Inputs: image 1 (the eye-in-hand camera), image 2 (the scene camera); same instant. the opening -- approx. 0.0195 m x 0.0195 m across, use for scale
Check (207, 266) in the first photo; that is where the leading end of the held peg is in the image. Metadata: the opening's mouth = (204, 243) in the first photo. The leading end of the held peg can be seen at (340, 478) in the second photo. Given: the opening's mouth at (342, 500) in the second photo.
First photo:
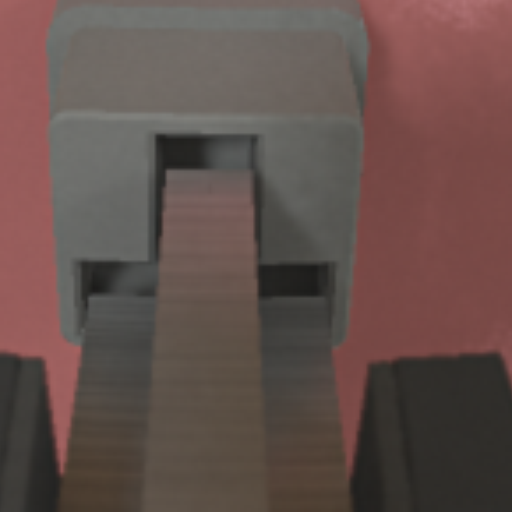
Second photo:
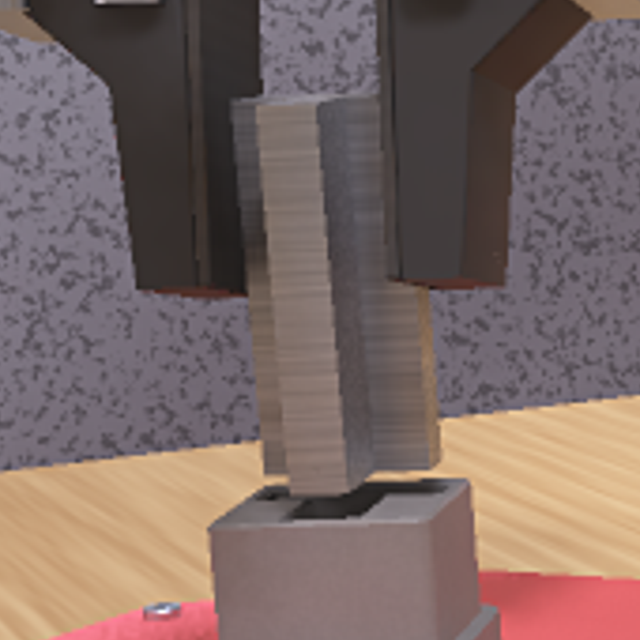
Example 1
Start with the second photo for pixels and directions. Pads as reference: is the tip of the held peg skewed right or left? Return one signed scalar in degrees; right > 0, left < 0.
0
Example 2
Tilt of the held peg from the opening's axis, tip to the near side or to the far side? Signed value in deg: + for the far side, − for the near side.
0
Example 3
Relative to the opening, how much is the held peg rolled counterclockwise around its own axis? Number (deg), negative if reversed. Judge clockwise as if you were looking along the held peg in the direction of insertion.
0
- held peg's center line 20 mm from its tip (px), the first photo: (205, 451)
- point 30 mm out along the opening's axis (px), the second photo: (319, 219)
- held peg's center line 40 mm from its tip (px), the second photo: (308, 102)
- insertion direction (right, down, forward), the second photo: [0.04, 0.98, 0.19]
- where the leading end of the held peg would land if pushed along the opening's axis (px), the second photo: (341, 499)
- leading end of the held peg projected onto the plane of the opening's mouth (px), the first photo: (208, 249)
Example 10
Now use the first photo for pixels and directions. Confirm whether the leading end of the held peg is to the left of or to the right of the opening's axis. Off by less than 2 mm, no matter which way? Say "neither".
neither
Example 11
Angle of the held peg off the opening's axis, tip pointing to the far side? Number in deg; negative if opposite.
0
